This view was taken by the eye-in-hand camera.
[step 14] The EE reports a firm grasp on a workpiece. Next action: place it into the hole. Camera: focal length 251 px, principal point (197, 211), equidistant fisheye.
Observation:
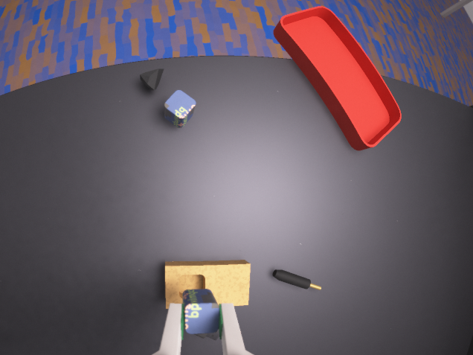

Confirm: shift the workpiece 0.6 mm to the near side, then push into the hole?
No. That move goes the wrong way. Shift the workpiece 0.6 mm to the far side. Then push it straight in.

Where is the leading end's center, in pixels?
(197, 302)

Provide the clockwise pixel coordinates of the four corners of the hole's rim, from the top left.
(179, 274), (205, 274), (205, 298), (179, 299)

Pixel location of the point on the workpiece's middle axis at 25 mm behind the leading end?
(202, 318)

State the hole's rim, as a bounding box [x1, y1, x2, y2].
[179, 274, 205, 299]

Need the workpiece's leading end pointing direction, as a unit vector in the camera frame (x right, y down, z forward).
[-0.11, -0.02, 0.99]

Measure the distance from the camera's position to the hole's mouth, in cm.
21.0 cm

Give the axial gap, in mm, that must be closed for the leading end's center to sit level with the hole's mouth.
Unclear at this size: roughly 30 to 52 mm. A closer look would settle it.
